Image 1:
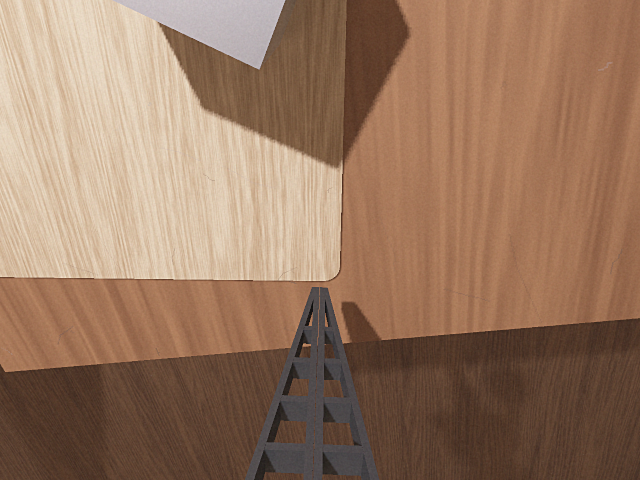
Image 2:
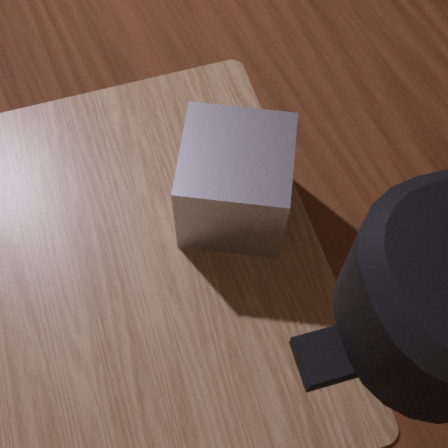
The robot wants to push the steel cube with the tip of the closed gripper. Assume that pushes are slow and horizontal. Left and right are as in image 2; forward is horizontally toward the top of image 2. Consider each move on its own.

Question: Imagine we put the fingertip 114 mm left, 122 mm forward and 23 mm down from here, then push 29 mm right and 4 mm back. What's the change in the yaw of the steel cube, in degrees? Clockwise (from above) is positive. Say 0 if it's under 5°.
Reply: 0

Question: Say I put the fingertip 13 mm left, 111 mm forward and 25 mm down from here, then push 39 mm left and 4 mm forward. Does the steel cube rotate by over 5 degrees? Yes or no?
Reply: No

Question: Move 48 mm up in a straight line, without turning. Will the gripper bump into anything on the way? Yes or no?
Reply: No

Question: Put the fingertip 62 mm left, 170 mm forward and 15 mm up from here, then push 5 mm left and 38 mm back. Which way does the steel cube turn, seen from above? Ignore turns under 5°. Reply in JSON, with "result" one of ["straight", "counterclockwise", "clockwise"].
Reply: {"result": "straight"}

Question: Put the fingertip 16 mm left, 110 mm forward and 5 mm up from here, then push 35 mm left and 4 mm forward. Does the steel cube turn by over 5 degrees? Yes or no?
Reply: No

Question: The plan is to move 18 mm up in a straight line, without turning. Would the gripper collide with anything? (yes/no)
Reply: no

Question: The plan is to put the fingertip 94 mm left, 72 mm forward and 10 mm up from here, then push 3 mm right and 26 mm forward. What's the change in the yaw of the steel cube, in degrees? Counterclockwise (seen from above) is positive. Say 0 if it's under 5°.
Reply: -9

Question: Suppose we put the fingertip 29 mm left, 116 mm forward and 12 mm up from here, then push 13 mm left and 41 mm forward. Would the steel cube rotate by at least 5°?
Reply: Yes.

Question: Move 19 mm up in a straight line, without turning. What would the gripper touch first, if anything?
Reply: Nothing

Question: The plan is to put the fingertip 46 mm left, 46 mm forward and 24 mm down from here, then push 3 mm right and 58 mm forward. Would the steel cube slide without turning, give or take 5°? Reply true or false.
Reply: false

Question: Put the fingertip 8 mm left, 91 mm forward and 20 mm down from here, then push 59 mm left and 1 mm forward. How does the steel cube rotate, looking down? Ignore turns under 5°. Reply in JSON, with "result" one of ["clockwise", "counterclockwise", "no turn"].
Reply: {"result": "clockwise"}
